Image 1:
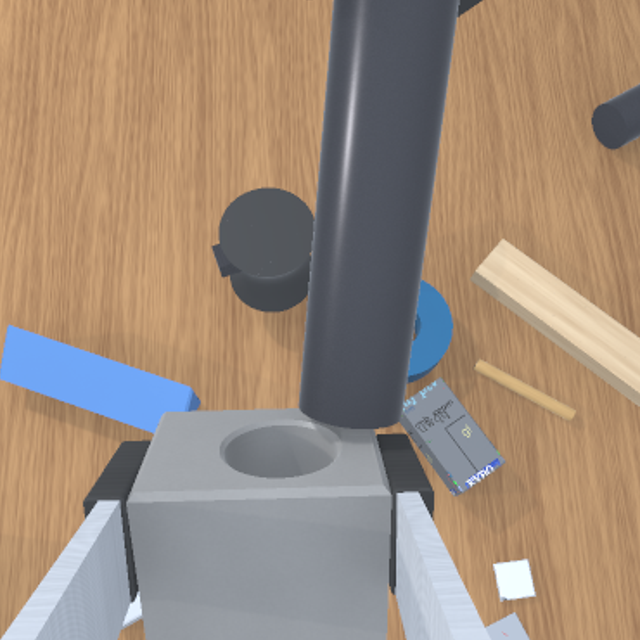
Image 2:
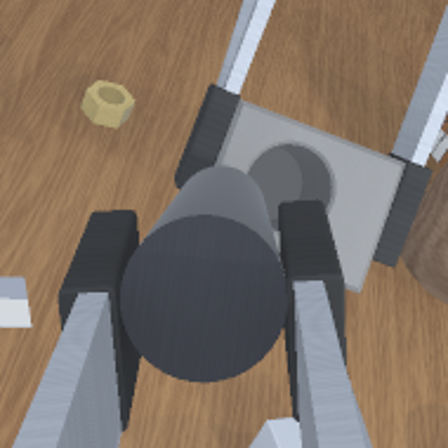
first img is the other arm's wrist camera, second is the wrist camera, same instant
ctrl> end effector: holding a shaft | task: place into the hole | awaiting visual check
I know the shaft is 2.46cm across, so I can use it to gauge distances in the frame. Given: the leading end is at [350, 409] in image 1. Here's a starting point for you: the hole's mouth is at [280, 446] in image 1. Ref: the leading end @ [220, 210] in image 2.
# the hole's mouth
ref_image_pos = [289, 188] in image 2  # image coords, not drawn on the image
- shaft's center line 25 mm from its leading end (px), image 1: [361, 305]
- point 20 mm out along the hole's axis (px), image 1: [277, 361]
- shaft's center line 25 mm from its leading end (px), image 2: [218, 221]
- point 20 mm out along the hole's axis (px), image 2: [303, 192]
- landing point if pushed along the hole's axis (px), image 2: [219, 209]
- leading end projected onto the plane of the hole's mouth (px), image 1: [350, 419]
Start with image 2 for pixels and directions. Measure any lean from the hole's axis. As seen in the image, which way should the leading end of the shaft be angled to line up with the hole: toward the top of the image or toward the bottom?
bottom
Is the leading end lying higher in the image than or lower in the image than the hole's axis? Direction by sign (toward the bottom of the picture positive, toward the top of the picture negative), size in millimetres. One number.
5.8
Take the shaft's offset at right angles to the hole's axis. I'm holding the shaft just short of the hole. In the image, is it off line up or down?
down
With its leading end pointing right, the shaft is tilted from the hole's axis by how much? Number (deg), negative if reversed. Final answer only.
7.3
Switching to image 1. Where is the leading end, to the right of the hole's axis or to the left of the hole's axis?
right
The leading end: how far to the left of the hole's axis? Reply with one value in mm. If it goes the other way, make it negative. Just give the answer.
-16.0
